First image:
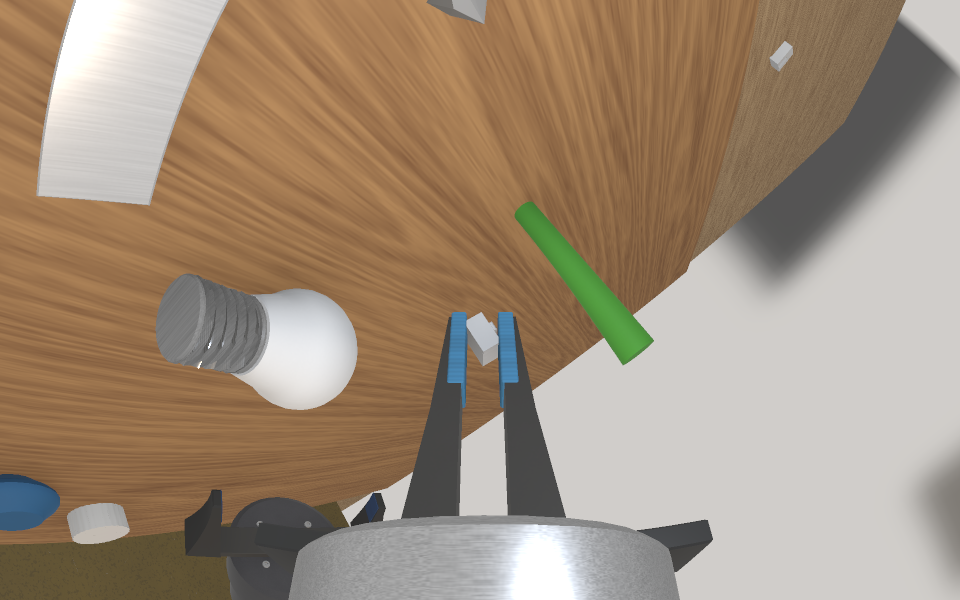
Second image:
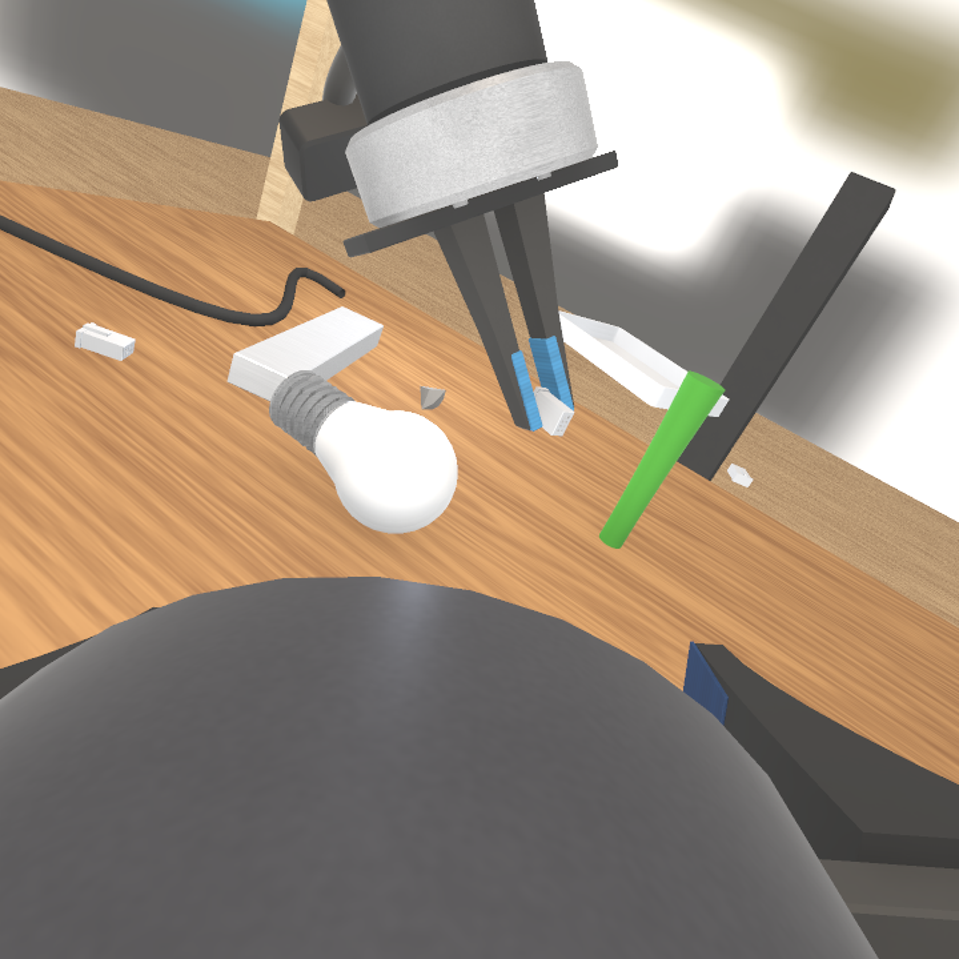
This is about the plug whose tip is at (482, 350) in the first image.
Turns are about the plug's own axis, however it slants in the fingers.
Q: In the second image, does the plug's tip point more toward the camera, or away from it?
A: Toward
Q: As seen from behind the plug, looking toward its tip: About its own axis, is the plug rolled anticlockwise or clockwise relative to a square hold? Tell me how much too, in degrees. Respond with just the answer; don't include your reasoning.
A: Anticlockwise, 31 degrees
